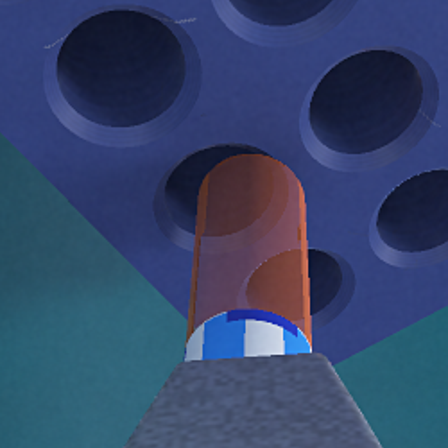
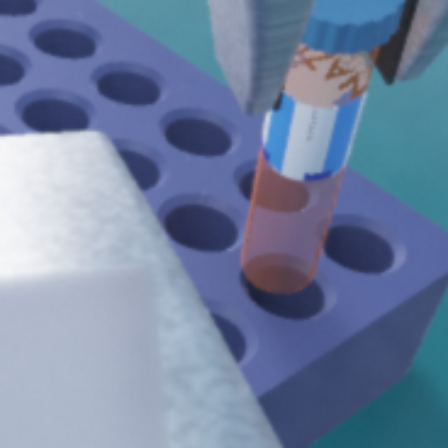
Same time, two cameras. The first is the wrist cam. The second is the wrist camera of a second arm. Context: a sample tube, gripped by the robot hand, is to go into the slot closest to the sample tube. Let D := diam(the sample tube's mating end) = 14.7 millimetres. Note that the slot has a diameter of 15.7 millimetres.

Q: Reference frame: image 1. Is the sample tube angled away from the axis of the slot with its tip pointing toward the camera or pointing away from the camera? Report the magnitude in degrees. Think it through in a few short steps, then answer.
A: Tip at (251, 200)
30 mm back along its center line: (249, 332)
If it were straight, that would be at (302, 363)
The difference has a component of 37.2 px toward the camera
At about 5.43 px/mm, that's 37.2 / 5.43 = 6.9 mm
Its tail end leans asin(6.9 / 30) = 13° that way, so its tip points away from the camera
Final answer: 13 deg away

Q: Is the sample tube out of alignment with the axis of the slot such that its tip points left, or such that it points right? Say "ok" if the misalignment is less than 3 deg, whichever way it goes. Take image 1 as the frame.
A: Right

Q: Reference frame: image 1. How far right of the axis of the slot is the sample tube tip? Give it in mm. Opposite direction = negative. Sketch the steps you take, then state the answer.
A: Tip at (251, 200), slot at (221, 201)
Gap along the axis ≈ 2.0 mm
Pushed straight in, it lands at (248, 190)
Its miss has a component of 29.0 px right
Scale that way ≈ 7.2 px/mm
Offset = 29.0 / 7.2 = 4.0 mm
Final answer: 4.0
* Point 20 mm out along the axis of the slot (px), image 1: (251, 305)
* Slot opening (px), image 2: (287, 285)
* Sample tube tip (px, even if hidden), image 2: (277, 265)
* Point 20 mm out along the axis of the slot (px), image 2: (315, 205)
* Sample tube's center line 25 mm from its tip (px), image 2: (296, 185)
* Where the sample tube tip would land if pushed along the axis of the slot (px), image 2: (275, 272)

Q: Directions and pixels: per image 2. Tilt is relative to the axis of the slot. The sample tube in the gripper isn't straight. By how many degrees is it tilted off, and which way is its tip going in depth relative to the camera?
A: 16°, tip away from the camera

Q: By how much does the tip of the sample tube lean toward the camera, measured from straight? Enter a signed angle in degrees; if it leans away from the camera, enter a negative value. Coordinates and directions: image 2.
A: -16°

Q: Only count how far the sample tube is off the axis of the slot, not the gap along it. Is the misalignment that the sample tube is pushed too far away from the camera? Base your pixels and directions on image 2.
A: Yes

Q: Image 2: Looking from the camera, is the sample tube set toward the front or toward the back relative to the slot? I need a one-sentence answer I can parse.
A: It is set toward the back.
